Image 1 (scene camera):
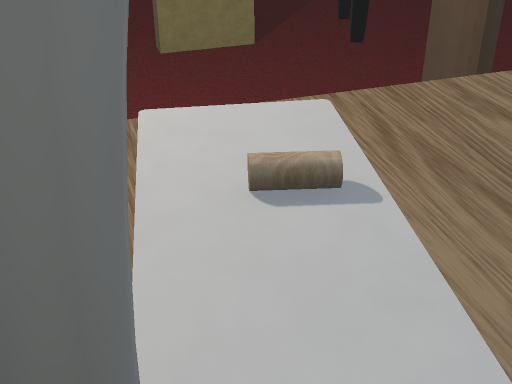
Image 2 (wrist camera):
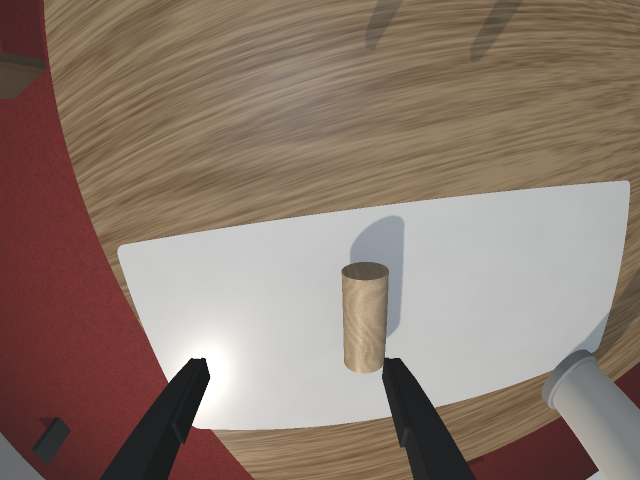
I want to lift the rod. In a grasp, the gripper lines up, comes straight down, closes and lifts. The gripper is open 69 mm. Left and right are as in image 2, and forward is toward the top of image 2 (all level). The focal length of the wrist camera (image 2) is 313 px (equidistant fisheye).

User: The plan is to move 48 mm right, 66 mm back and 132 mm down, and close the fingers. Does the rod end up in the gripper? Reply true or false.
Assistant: true

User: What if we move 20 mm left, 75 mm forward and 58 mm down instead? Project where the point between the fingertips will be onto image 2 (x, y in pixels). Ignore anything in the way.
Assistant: (255, 160)

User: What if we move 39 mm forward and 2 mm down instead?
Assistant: (289, 278)

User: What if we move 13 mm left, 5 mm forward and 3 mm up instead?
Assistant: (256, 364)

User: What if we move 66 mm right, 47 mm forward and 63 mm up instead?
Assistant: (608, 359)
